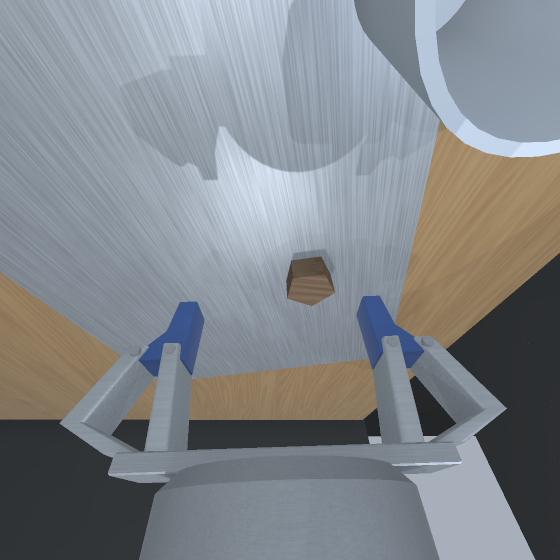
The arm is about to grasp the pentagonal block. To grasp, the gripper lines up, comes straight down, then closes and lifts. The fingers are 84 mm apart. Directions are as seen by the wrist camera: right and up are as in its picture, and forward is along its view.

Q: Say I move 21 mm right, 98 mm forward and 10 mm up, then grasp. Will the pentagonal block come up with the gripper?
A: Yes.

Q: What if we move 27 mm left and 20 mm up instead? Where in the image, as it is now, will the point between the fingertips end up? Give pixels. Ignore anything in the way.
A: [229, 272]

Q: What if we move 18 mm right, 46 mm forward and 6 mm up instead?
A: [305, 292]

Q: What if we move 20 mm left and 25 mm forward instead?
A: [247, 304]

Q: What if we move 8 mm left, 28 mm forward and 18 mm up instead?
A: [268, 275]
